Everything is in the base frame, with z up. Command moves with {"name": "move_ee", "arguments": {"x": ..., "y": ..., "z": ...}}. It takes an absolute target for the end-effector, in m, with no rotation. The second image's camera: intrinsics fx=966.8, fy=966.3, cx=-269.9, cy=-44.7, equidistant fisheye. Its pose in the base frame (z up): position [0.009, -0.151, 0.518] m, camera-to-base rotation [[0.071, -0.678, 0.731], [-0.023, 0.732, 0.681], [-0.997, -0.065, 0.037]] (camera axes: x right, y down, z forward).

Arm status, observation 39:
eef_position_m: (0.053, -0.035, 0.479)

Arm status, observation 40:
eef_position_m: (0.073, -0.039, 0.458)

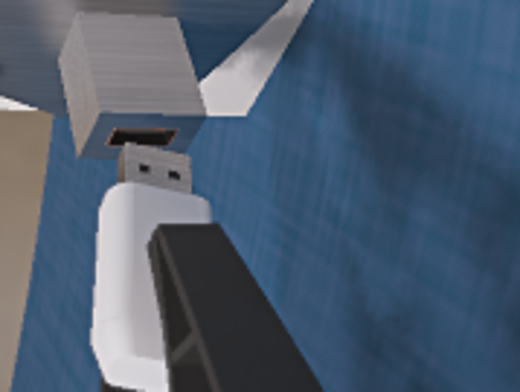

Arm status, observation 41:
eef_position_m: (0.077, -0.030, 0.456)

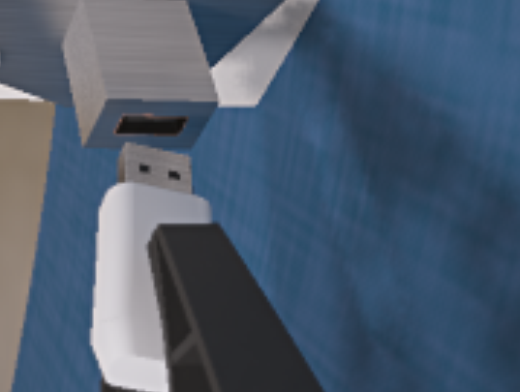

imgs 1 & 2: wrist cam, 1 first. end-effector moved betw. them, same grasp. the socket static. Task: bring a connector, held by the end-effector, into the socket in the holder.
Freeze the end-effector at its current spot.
{"name": "move_ee", "arguments": {"x": 0.077, "y": -0.030, "z": 0.456}}
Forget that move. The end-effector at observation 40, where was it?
(0.073, -0.039, 0.458)
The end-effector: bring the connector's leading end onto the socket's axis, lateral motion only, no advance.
{"name": "move_ee", "arguments": {"x": 0.077, "y": -0.030, "z": 0.455}}
